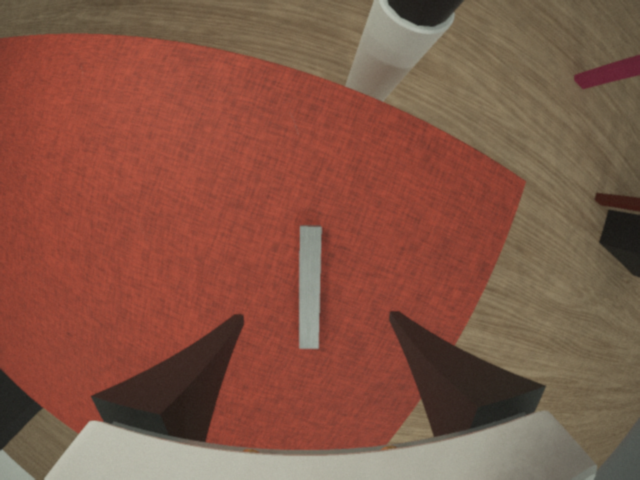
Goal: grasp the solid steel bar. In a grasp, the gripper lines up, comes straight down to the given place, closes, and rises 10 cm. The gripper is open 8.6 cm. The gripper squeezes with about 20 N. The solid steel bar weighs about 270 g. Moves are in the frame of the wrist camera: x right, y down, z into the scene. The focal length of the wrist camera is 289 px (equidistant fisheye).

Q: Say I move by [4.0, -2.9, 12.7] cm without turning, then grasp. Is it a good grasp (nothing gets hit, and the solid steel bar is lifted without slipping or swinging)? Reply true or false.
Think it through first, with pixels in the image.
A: Open fingertips: [315, 257] and [398, 254]
Their height above the table: 0.5 cm
Way in: a finger hits the solid steel bar at [315, 261].
Answer: false

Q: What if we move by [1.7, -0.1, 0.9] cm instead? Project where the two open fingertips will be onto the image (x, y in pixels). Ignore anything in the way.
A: [274, 314] and [411, 309]

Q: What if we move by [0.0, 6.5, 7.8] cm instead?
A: [269, 363] and [365, 361]
